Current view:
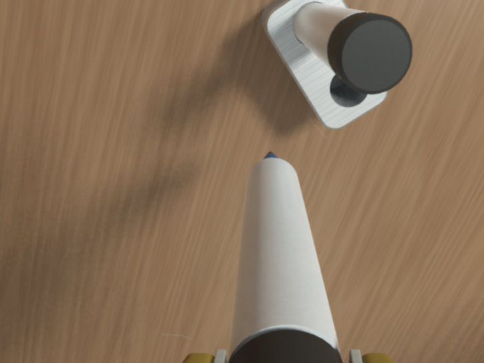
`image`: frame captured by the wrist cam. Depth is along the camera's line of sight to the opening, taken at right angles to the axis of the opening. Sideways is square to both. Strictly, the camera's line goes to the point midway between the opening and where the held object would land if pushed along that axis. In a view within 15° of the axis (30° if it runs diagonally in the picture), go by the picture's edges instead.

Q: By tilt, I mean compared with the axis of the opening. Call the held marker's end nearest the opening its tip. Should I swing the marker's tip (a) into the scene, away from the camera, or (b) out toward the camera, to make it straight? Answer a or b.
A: b

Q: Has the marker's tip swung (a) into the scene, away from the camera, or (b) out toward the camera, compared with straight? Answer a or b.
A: a

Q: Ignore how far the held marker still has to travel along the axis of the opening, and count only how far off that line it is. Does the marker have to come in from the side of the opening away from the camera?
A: Yes

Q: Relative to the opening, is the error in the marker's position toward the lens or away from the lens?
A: Away from the lens
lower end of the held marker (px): (270, 153)
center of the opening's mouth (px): (349, 87)
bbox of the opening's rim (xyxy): [329, 66, 369, 107]
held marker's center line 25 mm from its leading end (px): (271, 172)
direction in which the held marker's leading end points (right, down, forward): [-0.06, -0.32, 0.95]
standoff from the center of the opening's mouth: 19.3 mm
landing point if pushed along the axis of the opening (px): (268, 137)
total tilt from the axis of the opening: 5.3°
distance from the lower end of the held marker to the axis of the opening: 40.7 mm
